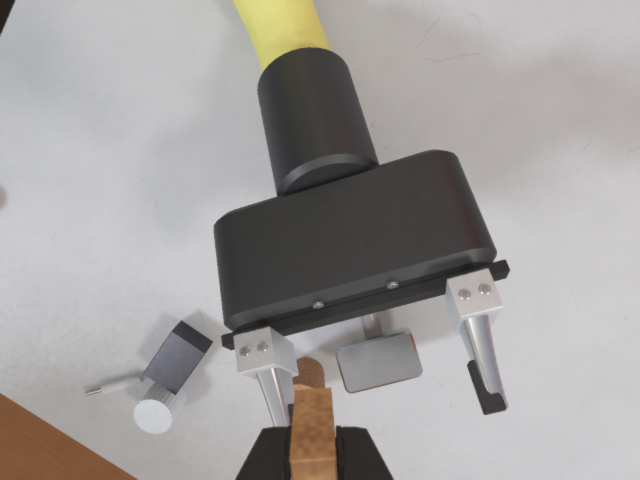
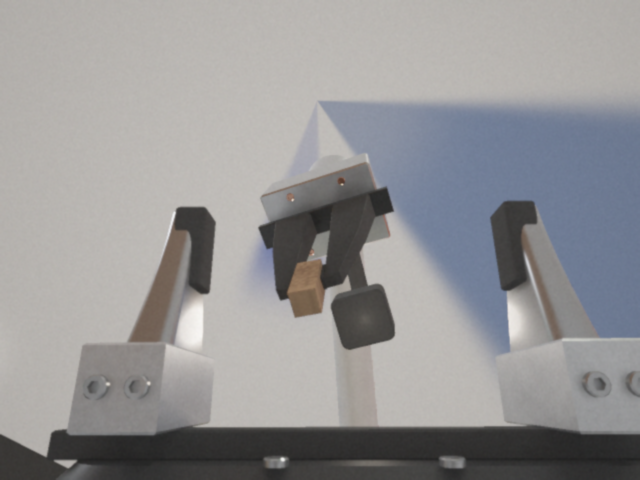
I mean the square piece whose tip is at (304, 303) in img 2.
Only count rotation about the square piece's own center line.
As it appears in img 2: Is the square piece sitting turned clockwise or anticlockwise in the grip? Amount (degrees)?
5 deg clockwise
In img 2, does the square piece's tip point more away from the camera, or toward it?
Toward
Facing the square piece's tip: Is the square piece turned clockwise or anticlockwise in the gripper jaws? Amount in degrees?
5 deg clockwise
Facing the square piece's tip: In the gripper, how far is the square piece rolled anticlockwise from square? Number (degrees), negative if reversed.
-5
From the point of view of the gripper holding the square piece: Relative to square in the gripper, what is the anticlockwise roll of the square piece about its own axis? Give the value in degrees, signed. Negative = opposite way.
5
